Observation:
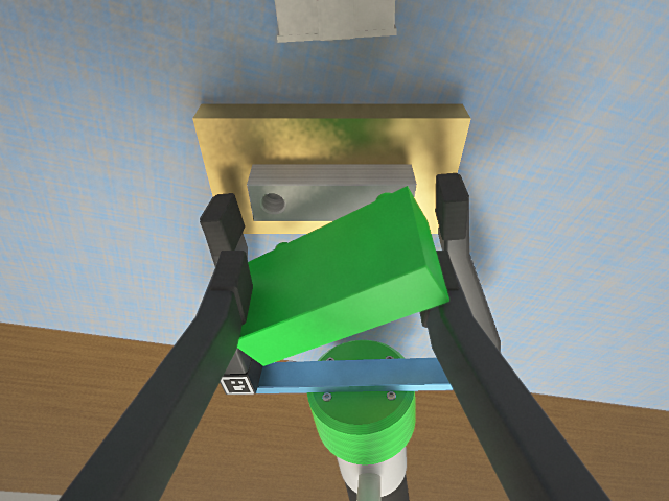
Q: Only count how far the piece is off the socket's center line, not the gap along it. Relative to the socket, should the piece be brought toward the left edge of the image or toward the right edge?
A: It should be brought toward the left edge.
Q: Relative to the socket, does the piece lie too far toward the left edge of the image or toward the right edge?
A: It lies too far toward the right edge.
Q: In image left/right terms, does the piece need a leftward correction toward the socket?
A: Yes
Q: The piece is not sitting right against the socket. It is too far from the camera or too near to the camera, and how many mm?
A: Too far from the camera, by 6.1 mm.
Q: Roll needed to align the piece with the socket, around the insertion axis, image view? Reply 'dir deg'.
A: cw 32
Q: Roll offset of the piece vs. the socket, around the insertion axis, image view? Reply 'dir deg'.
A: ccw 32
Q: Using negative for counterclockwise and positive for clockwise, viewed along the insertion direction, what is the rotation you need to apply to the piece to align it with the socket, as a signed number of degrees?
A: +32°
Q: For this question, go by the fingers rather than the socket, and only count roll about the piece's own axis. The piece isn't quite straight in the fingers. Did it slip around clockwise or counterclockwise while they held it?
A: It slipped around counterclockwise, 32 degrees.
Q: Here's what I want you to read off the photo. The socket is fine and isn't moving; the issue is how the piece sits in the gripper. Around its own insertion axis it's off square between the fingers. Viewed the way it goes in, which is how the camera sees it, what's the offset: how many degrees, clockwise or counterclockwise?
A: 32 degrees counterclockwise
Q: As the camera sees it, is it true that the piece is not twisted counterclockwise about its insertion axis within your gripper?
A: No
